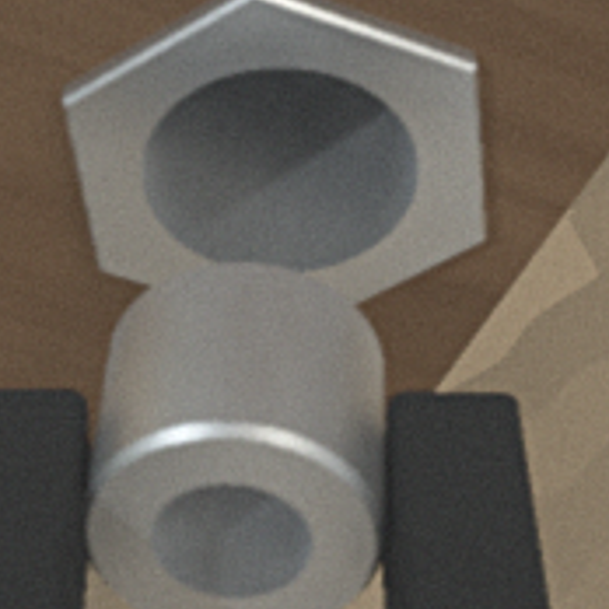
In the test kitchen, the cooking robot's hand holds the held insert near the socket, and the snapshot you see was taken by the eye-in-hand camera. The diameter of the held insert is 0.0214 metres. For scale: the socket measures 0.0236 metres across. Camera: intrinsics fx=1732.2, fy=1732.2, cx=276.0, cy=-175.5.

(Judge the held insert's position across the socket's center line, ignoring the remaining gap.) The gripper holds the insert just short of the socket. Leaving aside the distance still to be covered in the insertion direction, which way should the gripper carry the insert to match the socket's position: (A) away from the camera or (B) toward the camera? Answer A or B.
B
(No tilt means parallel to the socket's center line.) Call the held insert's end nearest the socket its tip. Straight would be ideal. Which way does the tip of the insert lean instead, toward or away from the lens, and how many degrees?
Away from the lens, 5°
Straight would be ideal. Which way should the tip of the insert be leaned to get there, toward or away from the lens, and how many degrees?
Toward the lens, 5°
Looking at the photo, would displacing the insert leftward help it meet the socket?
No
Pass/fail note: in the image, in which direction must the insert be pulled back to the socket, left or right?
Right
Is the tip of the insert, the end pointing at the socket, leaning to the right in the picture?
Yes
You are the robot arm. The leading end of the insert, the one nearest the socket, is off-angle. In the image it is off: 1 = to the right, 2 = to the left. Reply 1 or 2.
1
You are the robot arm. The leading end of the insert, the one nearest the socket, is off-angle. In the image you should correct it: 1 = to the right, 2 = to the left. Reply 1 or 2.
2
